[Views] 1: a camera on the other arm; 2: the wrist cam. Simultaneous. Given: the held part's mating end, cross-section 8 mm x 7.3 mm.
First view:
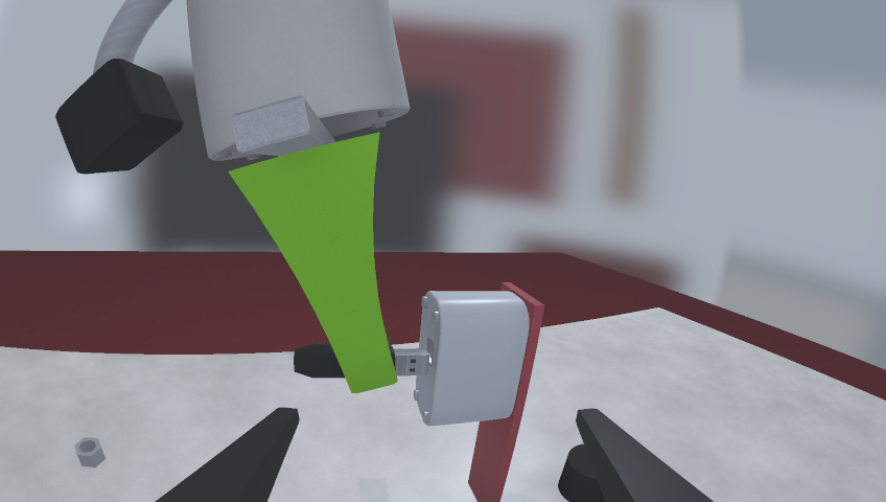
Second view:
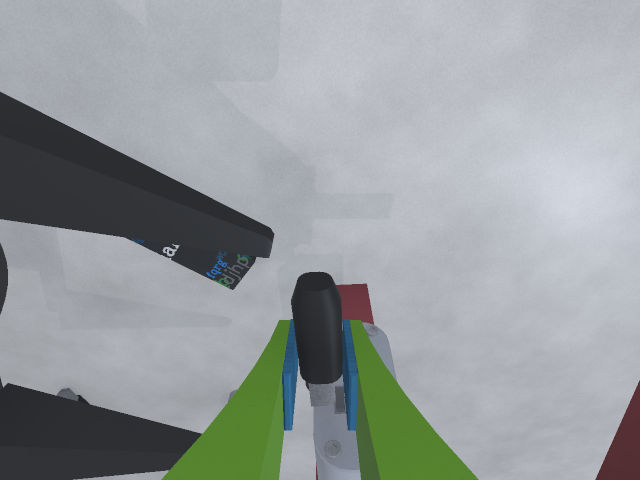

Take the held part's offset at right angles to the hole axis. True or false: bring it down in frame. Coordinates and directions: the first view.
False

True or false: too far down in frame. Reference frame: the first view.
True

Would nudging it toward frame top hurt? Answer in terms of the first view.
No

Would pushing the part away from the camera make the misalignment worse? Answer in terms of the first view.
No
